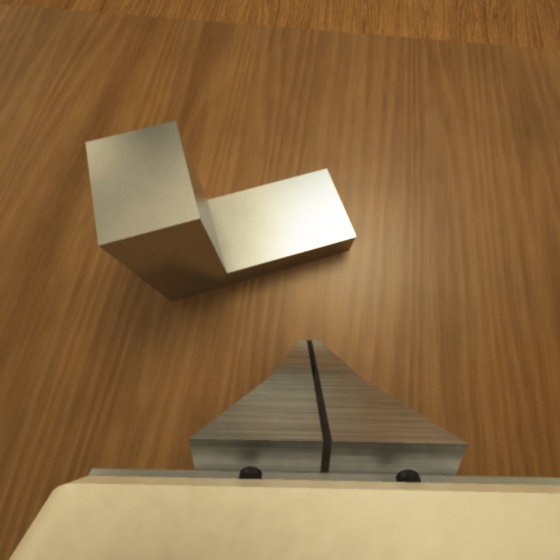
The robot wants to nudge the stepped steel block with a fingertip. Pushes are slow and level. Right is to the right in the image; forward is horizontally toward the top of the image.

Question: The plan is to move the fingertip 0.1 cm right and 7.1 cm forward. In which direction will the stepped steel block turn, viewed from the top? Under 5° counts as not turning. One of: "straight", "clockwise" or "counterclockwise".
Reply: counterclockwise
